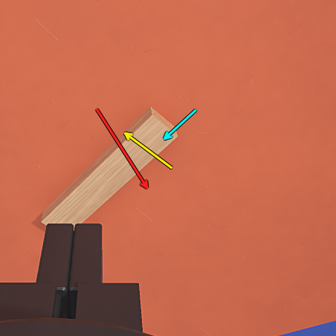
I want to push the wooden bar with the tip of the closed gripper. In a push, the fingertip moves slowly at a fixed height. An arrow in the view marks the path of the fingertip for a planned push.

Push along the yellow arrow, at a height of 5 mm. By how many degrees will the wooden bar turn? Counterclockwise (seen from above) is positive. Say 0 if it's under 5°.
31
